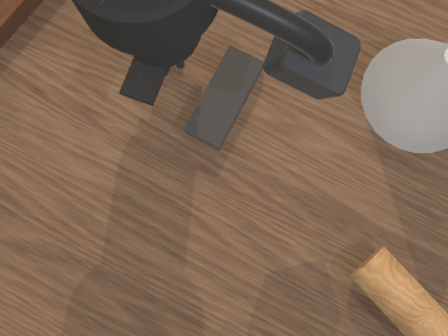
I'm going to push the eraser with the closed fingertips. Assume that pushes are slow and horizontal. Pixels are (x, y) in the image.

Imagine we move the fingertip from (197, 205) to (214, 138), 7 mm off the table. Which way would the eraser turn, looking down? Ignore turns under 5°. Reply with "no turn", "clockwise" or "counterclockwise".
no turn
